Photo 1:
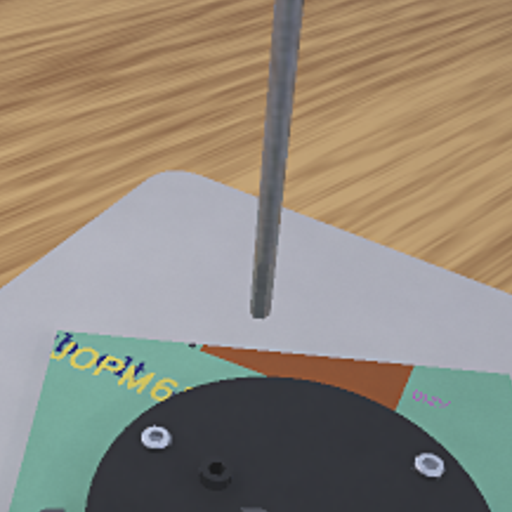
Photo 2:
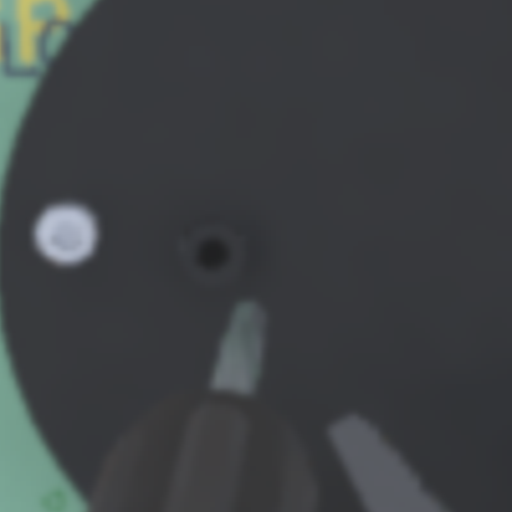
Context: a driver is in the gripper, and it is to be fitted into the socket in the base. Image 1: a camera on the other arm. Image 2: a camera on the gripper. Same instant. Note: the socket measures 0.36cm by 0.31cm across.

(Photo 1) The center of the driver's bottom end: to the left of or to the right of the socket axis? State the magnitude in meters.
0.002 m right
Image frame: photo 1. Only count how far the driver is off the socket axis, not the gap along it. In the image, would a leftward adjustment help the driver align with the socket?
Yes
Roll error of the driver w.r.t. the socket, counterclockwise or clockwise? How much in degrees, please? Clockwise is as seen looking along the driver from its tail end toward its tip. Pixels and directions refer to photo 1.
Unclear from this view: somewhere between 37° clockwise and 2° counterclockwise. I'd look again from closer, or from another side.
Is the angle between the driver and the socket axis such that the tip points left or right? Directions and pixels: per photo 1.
right
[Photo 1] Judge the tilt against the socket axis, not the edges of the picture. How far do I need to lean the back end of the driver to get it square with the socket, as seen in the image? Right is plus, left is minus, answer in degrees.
5°
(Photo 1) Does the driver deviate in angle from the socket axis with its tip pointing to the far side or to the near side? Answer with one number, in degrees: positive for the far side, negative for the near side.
-1
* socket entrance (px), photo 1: x=216, y=468
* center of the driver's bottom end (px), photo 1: x=259, y=313
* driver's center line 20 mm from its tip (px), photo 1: x=271, y=191
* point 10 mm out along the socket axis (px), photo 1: x=222, y=434
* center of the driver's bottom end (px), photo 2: x=249, y=317
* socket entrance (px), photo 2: x=213, y=254
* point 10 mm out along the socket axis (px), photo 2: x=215, y=271
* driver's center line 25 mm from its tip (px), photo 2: x=234, y=383
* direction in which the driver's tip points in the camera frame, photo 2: [0.09, -0.32, 0.94]
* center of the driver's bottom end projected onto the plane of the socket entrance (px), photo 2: x=233, y=246
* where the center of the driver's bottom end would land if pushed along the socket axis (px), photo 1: x=228, y=469
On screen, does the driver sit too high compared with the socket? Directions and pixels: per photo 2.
Yes
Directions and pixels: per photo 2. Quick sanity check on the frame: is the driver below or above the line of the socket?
Above
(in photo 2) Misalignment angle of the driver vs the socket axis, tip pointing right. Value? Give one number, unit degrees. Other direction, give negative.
+5
